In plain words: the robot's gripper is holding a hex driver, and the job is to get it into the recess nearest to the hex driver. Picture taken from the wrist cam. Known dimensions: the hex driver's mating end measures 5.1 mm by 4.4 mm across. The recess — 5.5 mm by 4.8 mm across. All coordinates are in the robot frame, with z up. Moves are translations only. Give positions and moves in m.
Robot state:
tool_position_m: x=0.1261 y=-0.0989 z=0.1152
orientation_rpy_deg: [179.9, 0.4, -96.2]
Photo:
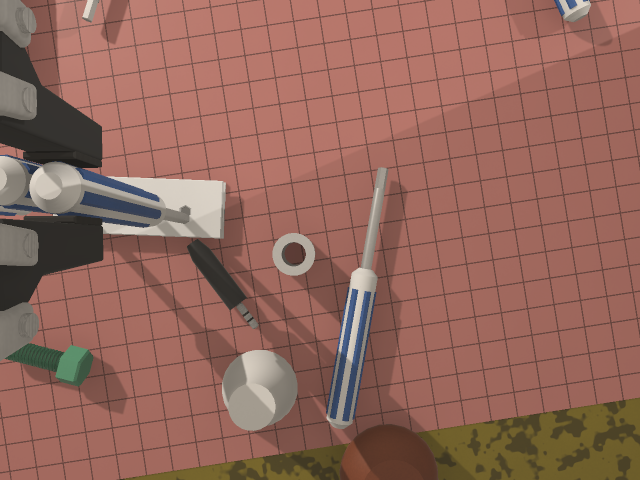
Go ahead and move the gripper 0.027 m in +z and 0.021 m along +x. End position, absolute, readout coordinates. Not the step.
x=0.1471 y=-0.0989 z=0.1422
